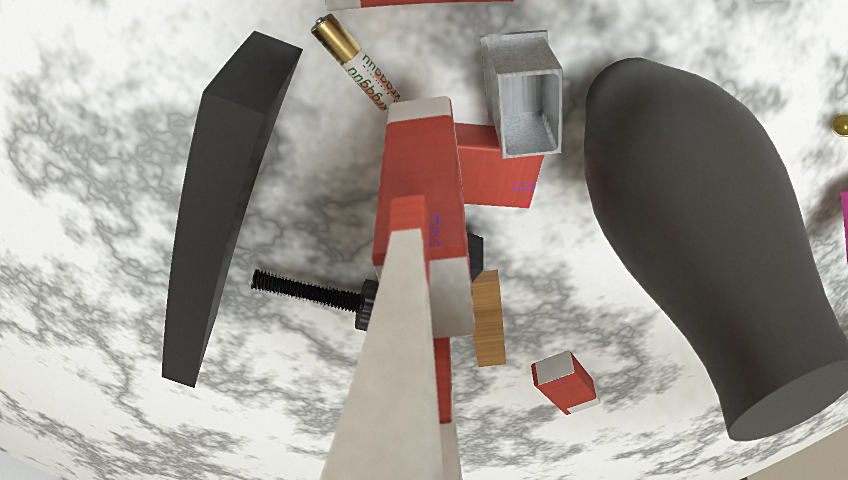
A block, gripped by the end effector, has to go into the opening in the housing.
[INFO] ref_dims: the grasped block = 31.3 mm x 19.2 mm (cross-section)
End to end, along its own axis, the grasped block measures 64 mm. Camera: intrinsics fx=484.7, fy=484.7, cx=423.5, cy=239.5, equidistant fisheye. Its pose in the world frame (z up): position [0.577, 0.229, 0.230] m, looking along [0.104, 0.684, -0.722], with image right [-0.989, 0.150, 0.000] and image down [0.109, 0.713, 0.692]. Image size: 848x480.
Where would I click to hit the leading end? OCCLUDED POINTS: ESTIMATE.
(426, 141)

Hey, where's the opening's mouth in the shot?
(531, 116)

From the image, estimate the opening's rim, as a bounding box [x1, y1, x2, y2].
[501, 73, 558, 155]

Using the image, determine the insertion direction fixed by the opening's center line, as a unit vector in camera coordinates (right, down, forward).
[0.00, -0.69, 0.72]

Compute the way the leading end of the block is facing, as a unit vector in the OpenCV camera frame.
[0.00, -0.69, 0.72]

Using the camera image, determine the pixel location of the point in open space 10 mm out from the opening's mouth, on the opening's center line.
(536, 130)

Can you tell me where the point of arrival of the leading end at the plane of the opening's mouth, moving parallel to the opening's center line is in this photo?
(426, 116)

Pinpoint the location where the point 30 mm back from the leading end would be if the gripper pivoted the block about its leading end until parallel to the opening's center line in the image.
(426, 200)

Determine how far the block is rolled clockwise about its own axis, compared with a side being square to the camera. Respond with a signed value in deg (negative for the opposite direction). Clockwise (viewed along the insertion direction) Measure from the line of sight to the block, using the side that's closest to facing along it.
-8

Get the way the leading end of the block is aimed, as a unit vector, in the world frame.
[0.00, 0.00, -1.00]

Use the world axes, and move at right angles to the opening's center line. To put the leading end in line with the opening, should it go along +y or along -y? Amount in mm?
+y, 4 mm

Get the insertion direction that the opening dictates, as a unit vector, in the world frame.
[0.00, 0.00, -1.00]

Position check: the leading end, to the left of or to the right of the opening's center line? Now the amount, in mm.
left, 36 mm

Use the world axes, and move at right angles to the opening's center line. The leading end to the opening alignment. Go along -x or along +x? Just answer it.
-x

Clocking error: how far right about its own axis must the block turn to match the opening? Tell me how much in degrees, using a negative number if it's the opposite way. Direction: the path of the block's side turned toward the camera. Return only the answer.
0

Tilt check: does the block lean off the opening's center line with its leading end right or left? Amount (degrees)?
0°

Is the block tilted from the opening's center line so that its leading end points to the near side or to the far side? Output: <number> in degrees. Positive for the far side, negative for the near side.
0

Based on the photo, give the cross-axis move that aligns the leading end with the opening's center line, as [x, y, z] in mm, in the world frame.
[-36.9, 4.4, 0.0]
